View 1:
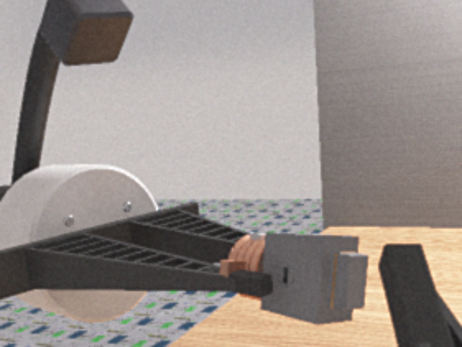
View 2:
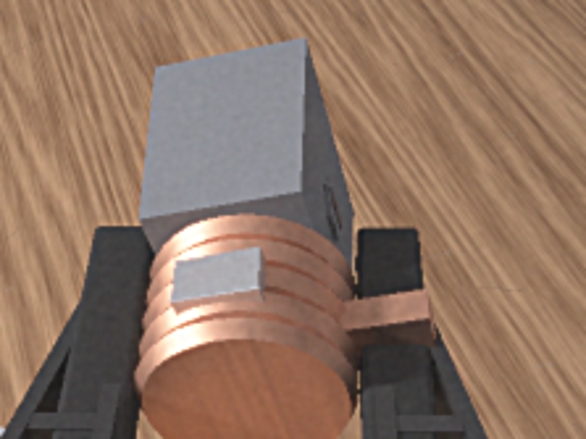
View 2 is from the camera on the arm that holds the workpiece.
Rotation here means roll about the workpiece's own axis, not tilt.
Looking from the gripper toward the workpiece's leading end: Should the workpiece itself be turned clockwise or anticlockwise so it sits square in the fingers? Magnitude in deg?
Clockwise, 13°

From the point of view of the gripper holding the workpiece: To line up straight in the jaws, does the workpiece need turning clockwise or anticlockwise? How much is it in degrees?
Clockwise, 13°

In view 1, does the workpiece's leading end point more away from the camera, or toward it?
Toward
